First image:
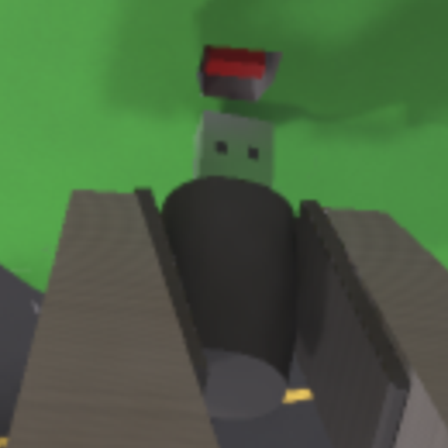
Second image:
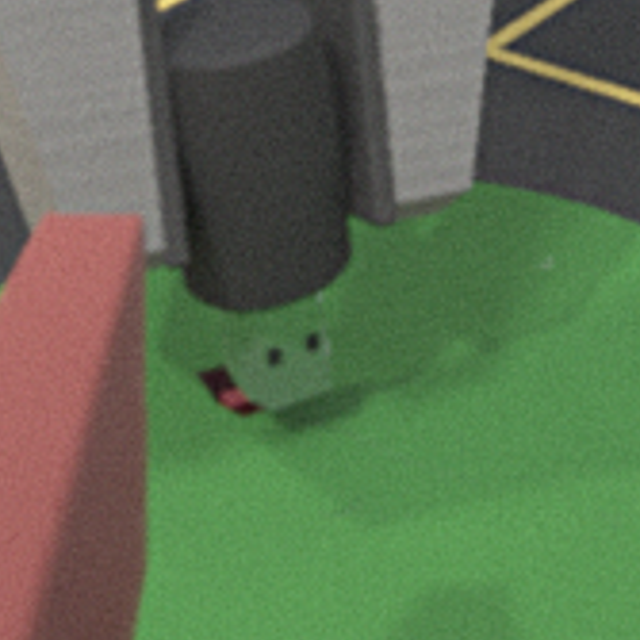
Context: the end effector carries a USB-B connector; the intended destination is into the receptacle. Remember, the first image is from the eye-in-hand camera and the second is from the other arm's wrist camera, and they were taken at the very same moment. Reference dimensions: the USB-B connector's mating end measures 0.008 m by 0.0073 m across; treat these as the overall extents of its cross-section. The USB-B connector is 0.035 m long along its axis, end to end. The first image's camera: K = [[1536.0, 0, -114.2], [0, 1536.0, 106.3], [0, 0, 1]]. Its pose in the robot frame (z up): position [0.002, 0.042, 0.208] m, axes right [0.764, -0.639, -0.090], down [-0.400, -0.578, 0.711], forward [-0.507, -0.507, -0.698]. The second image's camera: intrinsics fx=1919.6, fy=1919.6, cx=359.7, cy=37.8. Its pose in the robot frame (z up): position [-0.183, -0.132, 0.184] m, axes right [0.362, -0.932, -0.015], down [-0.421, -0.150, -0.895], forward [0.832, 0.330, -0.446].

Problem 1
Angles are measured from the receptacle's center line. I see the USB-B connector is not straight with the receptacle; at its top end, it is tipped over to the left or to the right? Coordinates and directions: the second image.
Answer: It is tipped to the left.
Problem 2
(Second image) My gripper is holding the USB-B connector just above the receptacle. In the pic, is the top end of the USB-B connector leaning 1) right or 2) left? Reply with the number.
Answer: 2
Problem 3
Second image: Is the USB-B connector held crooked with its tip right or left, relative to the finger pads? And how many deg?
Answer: 9° right
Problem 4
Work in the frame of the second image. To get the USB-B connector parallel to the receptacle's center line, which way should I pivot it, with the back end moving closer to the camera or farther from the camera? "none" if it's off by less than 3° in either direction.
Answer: none
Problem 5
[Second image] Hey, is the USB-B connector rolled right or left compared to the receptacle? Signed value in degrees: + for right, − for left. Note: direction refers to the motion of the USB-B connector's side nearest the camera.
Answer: -1
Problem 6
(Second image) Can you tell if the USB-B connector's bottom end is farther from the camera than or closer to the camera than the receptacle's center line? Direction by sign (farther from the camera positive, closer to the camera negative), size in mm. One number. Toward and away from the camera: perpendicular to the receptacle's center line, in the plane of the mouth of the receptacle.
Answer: -5.3
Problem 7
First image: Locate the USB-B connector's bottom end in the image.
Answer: [231, 136]
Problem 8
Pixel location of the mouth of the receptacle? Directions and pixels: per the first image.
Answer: [236, 74]
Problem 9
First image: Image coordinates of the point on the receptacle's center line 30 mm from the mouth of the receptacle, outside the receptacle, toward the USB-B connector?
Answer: [256, 281]
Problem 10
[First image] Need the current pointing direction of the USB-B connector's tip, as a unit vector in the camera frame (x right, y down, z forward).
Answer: [0.19, -0.70, 0.69]
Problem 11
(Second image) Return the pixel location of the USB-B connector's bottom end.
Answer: [285, 379]
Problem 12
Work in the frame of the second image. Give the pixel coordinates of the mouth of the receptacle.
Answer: [256, 383]
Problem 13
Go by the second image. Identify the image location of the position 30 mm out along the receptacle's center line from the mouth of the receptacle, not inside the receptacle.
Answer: [242, 91]
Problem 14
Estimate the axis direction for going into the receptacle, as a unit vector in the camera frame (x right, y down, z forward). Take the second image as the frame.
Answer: [0.01, 0.89, 0.45]
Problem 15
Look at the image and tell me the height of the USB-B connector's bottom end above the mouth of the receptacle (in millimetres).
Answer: 4.2
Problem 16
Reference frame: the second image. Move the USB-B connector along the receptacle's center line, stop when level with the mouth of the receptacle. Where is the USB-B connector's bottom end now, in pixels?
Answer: [286, 418]
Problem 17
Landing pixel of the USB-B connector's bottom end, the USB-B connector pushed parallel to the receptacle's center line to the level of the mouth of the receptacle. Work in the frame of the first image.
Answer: [229, 110]
